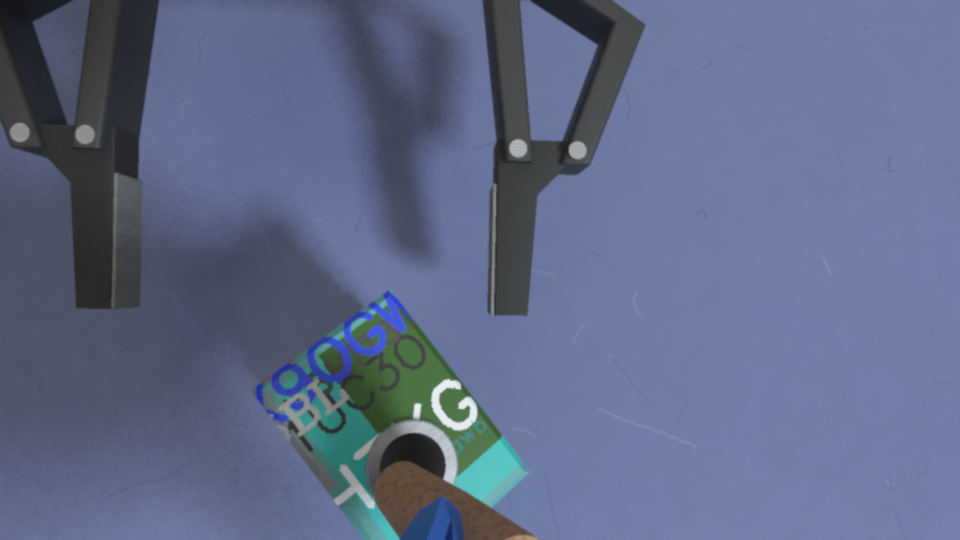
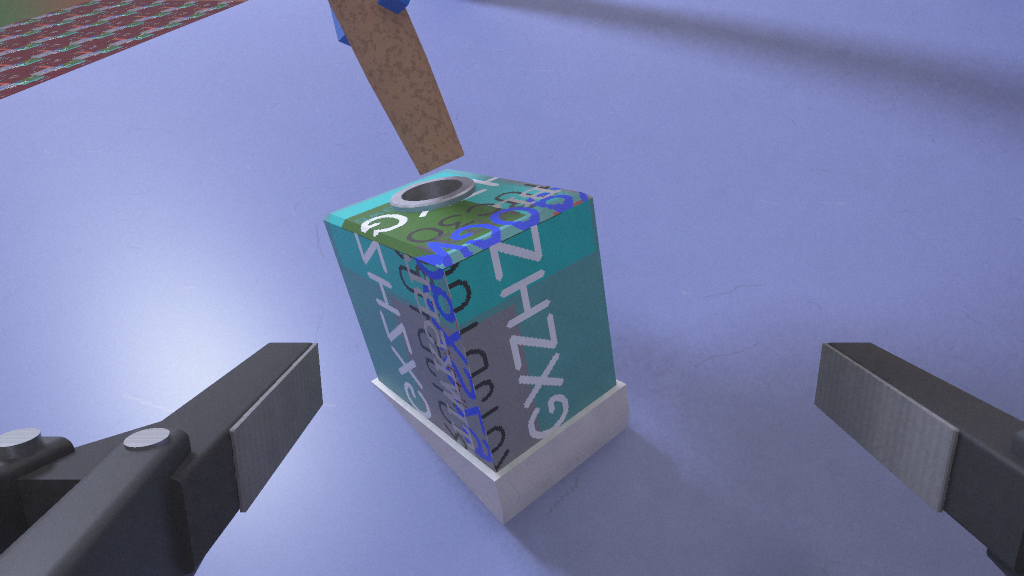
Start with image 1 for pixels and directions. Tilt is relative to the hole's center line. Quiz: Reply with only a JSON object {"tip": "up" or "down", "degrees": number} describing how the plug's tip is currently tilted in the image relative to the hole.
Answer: {"tip": "up", "degrees": 10}
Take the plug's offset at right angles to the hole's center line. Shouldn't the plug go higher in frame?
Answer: Yes
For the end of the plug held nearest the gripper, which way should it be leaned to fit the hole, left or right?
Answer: left
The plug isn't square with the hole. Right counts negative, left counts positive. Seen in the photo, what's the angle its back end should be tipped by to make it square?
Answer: 14°
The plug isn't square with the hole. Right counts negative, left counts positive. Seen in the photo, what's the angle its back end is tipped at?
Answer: -14°
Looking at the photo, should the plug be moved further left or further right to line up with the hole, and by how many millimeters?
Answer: Further right, 3.0 mm
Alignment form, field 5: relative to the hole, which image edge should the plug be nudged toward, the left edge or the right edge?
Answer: Right edge
